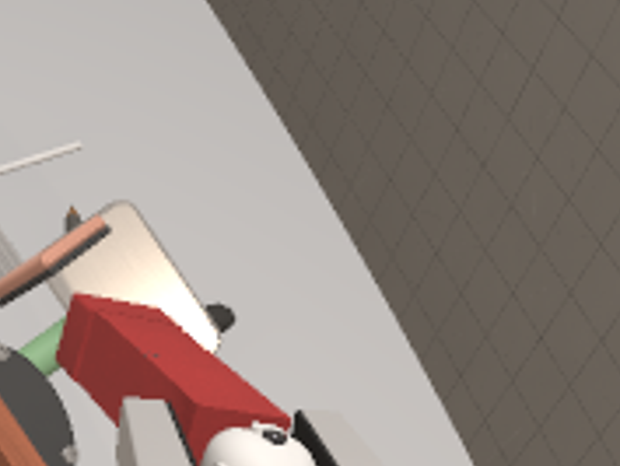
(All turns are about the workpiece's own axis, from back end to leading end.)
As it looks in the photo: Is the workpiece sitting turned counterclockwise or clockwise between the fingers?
clockwise
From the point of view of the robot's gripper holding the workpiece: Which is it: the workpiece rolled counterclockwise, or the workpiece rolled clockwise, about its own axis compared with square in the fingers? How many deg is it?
10° clockwise
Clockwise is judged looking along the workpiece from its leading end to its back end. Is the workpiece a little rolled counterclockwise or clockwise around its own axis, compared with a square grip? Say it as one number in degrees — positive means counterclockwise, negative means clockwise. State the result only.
+10
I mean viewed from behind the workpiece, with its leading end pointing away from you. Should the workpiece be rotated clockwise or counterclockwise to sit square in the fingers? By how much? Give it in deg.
10° counterclockwise
